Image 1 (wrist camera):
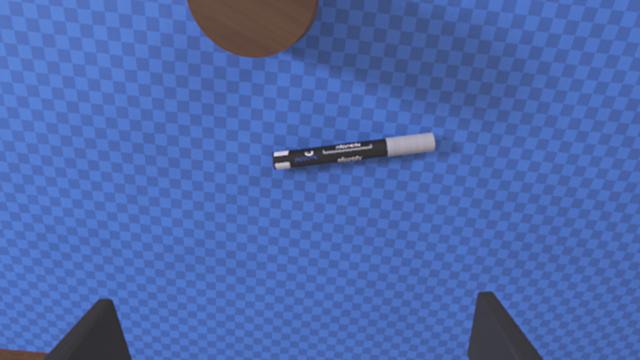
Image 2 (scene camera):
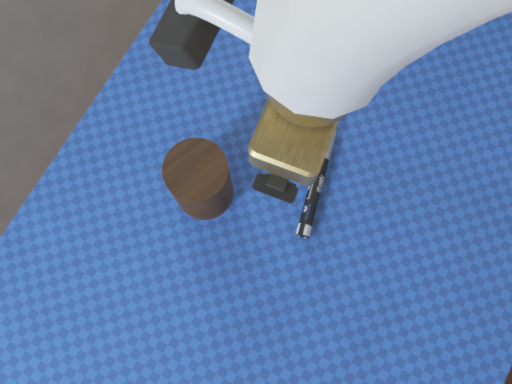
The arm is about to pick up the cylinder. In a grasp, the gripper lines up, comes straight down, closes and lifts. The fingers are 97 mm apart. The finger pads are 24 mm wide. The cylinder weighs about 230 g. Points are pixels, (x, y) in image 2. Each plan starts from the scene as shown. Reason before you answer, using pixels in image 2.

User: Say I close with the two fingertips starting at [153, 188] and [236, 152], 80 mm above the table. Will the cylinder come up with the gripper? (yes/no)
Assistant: Way in: clear.
The fingers overlap it by 21 mm from their tips.
Width at the pads: 68 mm
Once gripped, the pads press on it head-on.
Weight: about 230 g
Center of mass: [200, 181], 5 mm horizontally from the middle of where it's gripped
The pads can hold that.
Answer: yes

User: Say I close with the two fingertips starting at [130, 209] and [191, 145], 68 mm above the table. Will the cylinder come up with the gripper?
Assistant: Way in: a finger hits the cylinder at [197, 139].
Answer: No.

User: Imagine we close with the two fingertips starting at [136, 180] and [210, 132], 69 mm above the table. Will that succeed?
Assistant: Way in: clear.
The fingers overlap it by 32 mm from their tips.
They meet a corner or a slope.
That's too steep for friction to hold.
Answer: No
